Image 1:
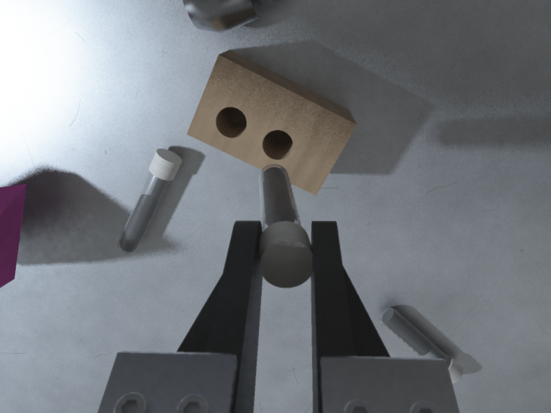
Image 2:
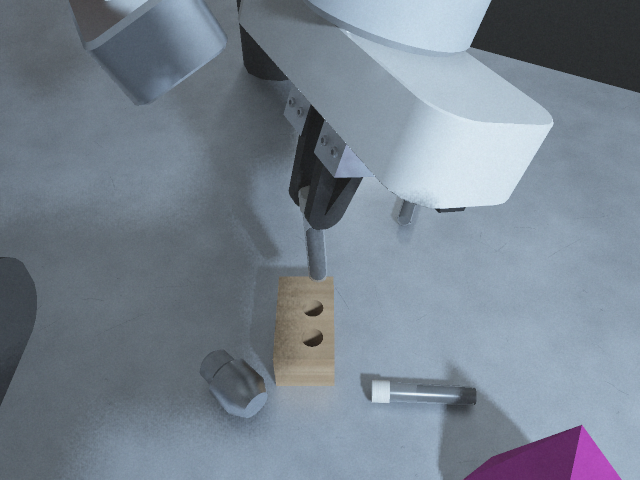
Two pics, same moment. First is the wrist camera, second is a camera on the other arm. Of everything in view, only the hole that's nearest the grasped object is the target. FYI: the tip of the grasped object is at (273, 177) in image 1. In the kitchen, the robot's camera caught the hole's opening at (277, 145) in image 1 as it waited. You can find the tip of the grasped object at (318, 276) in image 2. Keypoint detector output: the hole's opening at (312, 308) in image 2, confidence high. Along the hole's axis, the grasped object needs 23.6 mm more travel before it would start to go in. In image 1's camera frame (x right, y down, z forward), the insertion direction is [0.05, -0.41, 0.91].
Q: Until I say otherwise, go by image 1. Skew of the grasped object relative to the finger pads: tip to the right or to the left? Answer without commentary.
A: Left
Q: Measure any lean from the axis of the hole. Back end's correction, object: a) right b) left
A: b
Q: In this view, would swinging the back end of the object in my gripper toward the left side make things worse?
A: No
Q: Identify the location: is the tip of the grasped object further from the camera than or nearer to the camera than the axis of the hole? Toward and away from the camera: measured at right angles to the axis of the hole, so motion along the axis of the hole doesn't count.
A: Further
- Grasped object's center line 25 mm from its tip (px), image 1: (279, 211)
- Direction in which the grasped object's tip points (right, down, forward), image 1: [-0.06, -0.41, 0.91]
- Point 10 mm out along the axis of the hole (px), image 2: (312, 296)
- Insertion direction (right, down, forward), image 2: [0.01, 0.69, 0.72]
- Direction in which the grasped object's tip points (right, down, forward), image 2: [0.06, 0.76, 0.65]
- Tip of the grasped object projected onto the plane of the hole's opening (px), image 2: (318, 305)
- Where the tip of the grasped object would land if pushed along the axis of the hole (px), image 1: (277, 154)
